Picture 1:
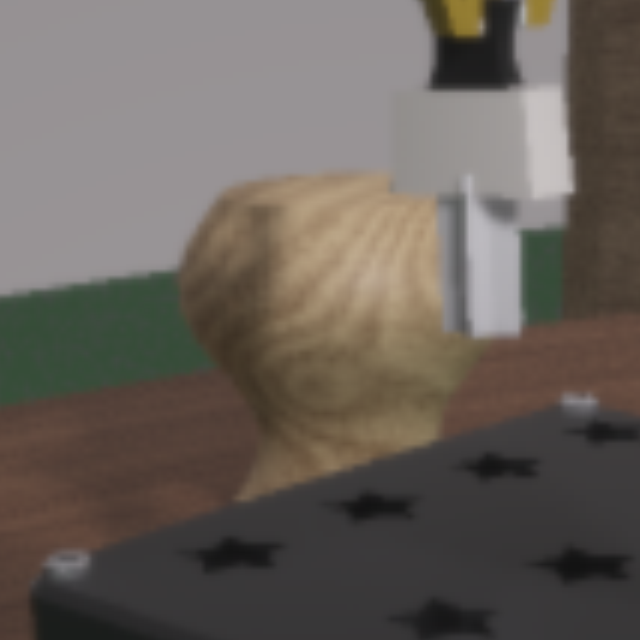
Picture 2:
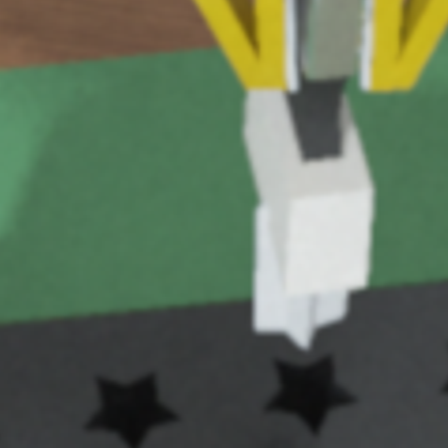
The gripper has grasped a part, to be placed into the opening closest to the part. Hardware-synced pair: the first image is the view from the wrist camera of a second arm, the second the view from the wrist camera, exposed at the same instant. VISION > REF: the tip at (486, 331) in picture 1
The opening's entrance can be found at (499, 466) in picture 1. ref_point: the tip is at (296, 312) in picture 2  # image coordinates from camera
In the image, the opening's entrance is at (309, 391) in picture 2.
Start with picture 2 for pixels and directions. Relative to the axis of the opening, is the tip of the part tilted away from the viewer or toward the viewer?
Toward
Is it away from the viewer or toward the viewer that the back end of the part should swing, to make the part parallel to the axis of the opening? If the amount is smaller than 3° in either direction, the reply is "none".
Toward
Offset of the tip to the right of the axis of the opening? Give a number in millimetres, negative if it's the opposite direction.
-3
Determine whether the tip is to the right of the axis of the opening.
No
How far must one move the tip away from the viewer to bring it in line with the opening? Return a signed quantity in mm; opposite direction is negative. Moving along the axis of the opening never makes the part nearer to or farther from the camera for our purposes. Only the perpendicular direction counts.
1
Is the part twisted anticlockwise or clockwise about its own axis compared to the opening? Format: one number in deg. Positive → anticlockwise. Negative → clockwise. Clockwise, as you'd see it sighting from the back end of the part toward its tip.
3.2
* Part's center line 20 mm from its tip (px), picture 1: (480, 188)
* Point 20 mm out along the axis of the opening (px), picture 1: (500, 330)
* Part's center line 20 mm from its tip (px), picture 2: (303, 204)
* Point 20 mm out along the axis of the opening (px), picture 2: (318, 312)
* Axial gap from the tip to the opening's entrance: 20 mm
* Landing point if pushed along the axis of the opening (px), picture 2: (289, 393)
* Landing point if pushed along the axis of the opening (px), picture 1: (485, 470)
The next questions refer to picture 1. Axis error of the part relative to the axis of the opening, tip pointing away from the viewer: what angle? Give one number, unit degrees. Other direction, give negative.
-2.7
